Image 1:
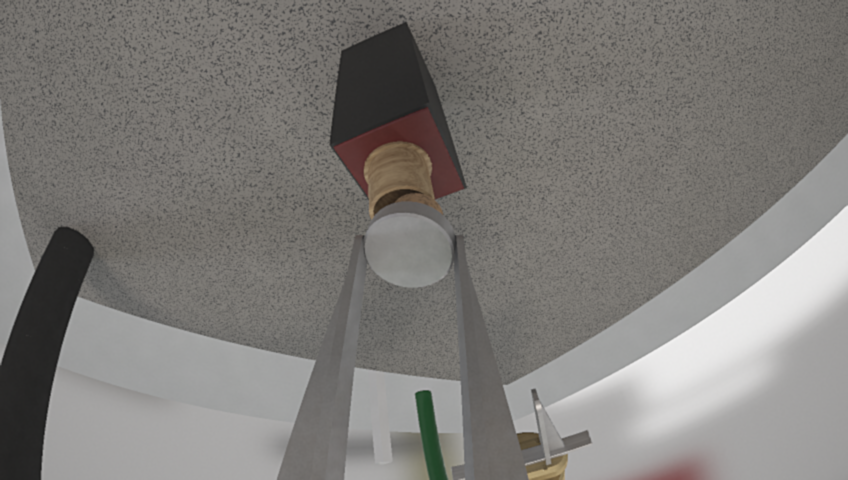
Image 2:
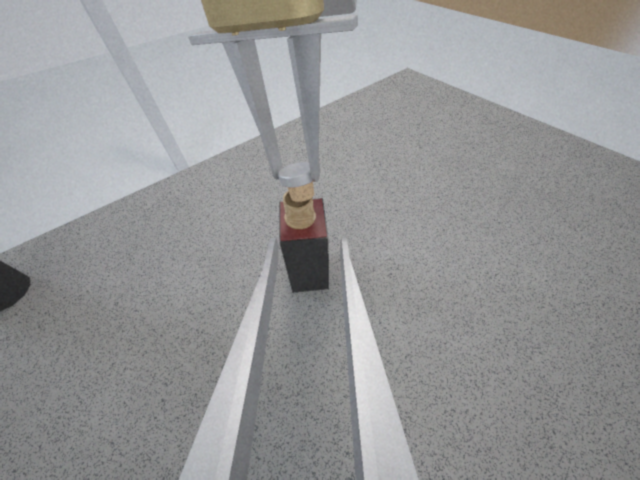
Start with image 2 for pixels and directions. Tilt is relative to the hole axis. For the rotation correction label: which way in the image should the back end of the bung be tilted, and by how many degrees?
Right, 6.2°

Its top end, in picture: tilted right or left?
left

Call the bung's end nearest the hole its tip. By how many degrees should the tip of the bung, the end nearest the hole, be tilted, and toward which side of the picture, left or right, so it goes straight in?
6.2° to the left

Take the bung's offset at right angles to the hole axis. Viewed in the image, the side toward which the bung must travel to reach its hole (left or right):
Left

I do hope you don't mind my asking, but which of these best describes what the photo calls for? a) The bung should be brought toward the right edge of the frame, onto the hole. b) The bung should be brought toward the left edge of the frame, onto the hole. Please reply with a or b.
b

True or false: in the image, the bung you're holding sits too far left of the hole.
False

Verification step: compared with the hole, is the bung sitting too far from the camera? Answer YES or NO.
NO

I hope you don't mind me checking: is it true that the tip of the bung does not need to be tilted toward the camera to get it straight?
Yes

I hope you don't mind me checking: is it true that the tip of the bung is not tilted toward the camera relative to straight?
No

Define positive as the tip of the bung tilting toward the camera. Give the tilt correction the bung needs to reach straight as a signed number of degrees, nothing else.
-19.4
